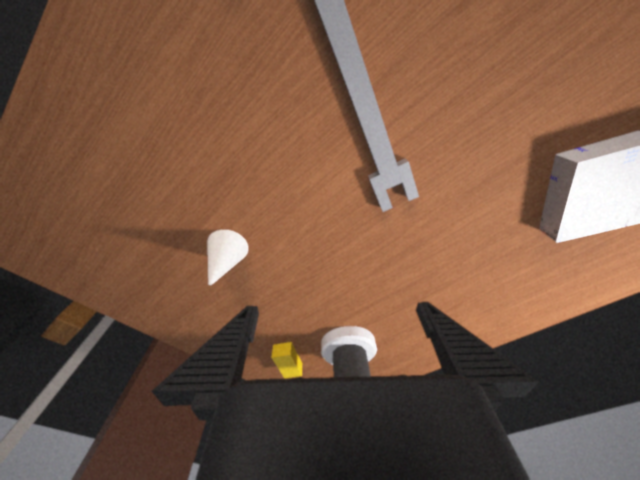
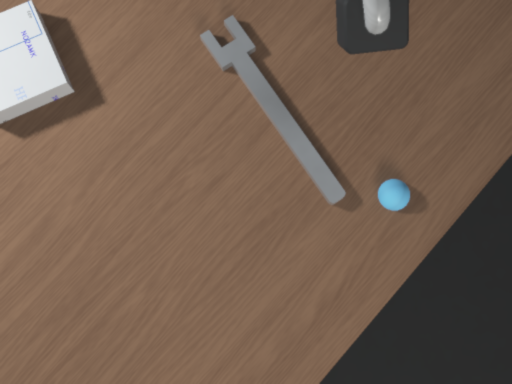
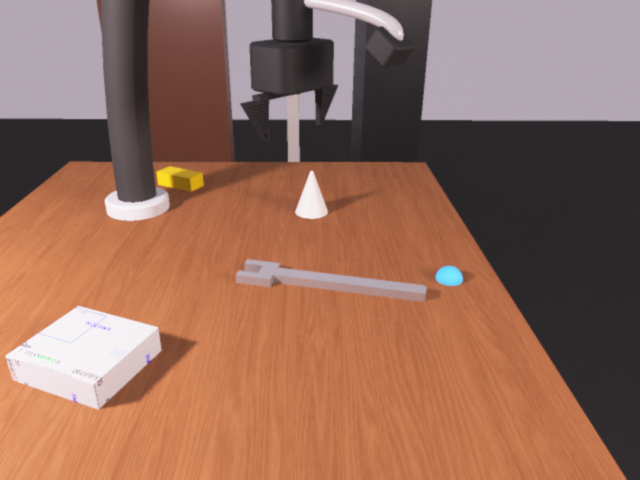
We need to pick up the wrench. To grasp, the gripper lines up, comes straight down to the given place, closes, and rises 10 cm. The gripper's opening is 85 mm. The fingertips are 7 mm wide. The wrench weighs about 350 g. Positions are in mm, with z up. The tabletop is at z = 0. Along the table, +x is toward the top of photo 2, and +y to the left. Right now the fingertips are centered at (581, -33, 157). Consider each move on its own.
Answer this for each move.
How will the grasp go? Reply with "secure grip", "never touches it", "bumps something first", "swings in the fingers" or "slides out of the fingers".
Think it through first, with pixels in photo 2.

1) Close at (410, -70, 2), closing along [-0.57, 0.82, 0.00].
Open fingertips: (300, 223) and (372, 174)
Their height above the table: 2 mm
Way in: clear.
The fingers overlap it by 8 mm from their tips.
Width at the pads: 17 mm
Once gripped, the pads press on it head-on.
Weight: about 350 g
Center of mass: (270, 103), 114 mm horizontally from the middle of where it's gripped
That's more twist than the pads can resist.
Answer: swings in the fingers

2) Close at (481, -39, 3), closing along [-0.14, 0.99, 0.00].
Open fingertips: (259, 132) and (345, 121)
Their height above the table: 3 mm
Way in: clear.
The fingers overlap it by 7 mm from their tips.
Width at the pads: 24 mm
Once gripped, the pads press on it about 30° from head-on.
Weight: about 350 g
Center of mass: (270, 103), 30 mm horizontally from the middle of where it's gripped
That's more twist than the pads can resist.
Answer: swings in the fingers
